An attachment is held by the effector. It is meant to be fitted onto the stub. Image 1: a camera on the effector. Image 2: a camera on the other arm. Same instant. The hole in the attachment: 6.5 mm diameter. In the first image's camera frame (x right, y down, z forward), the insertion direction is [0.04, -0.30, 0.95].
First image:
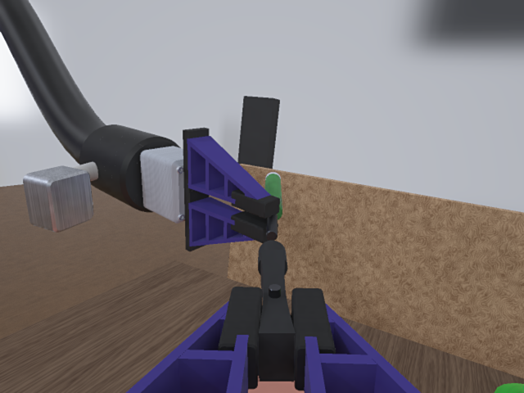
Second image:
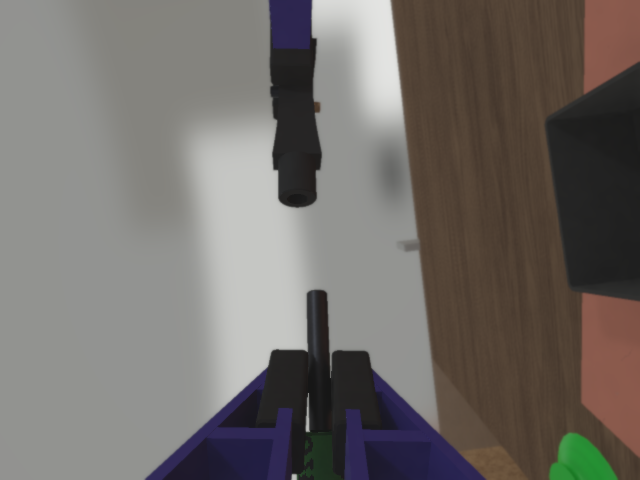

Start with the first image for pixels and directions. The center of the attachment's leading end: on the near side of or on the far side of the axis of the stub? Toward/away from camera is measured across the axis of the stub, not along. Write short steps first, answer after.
The first image: leading end at [272, 252], stub at [271, 236]
The second image: leading end at [297, 199], stub at [316, 291]
Let g be the gap along the axis, d the offset away from the first image's camera, and s the offset to the right in the first image
s ≈ 0.2 mm
In the first image it looks 7.2 mm out along the axis: 0.4 g + 0.92 d = 7.2
In the second image it looks 28.7 mm out along the axis: 0.97 g - 0.01 d - 0.26 s = 28.7
Solving: g = 29.6 mm, d = -5.0 mm
Final answer: Near side
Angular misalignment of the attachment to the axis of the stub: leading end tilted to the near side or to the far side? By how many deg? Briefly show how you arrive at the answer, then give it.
Leading end at [272, 252]
50 mm back along its center line: [275, 326]
If it were straight, that would be at [270, 326]
The difference has a component of 0.2 px to the near side
At about 2.81 px/mm, that's 0.2 / 2.81 = 0.1 mm
Its back end leans asin(0.1 / 50) = 0° that way
Final answer: 0°
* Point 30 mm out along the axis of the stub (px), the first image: [271, 263]
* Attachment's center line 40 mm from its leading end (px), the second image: [296, 97]
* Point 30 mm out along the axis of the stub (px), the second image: [314, 197]
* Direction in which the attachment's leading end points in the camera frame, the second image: [0.03, 0.92, -0.40]
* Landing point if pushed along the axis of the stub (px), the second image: [298, 292]
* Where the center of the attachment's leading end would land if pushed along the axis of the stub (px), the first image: [272, 226]
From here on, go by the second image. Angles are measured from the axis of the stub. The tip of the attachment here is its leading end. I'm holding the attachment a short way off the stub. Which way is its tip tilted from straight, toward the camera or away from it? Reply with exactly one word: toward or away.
toward
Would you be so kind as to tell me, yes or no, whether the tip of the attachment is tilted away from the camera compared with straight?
No
